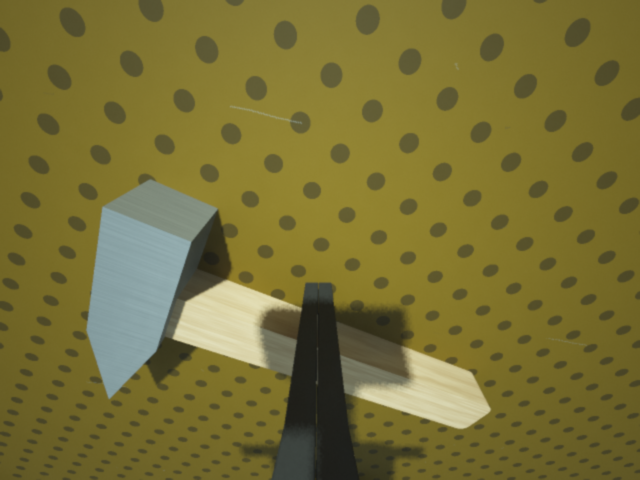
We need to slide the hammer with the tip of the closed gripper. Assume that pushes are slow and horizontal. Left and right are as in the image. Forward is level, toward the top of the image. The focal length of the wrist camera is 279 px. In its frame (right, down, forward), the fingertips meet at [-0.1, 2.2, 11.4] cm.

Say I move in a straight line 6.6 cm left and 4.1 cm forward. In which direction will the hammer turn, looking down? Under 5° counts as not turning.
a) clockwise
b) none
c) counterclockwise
c

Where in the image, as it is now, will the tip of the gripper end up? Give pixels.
[121, 200]

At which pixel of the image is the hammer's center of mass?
[170, 297]
